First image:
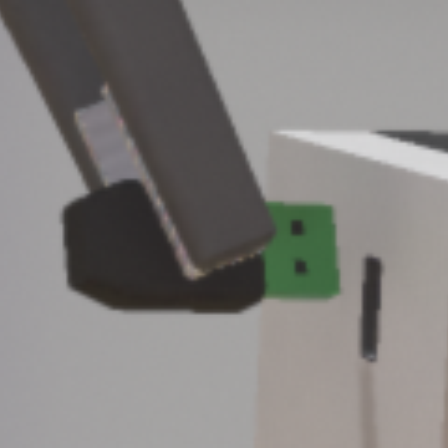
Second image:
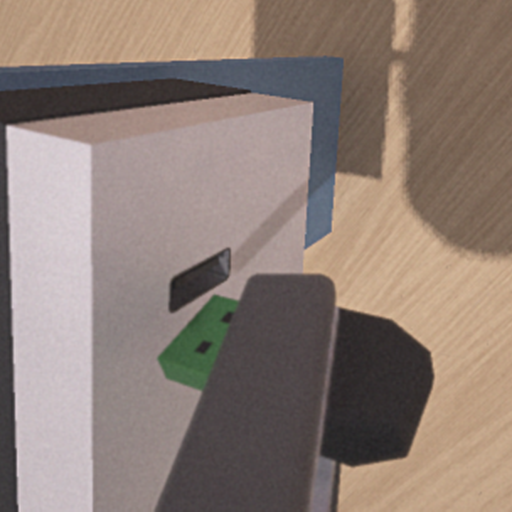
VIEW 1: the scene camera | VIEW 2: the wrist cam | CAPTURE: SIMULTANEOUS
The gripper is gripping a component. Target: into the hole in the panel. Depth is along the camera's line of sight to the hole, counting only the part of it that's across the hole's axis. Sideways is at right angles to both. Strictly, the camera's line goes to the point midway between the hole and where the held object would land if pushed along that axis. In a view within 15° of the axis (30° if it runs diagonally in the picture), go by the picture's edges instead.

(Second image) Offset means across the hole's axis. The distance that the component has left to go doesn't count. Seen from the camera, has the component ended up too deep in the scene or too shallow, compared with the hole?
Too shallow

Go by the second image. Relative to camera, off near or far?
Near

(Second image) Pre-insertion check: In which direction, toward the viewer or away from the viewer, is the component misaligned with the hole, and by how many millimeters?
Toward the viewer, 2 mm

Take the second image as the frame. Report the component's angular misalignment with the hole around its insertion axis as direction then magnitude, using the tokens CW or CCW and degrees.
CCW 20

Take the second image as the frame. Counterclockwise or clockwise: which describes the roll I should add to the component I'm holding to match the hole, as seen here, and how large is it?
Clockwise, 20°.

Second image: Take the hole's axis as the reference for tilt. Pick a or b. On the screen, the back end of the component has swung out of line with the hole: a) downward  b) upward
b

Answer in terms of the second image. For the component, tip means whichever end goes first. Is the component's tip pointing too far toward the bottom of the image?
Yes

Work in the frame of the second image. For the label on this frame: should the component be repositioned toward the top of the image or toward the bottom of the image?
Top

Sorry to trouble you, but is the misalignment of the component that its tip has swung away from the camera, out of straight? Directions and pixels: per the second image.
Yes

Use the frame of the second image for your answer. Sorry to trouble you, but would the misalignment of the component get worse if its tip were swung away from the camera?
Yes

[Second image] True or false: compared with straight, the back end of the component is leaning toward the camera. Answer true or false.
true
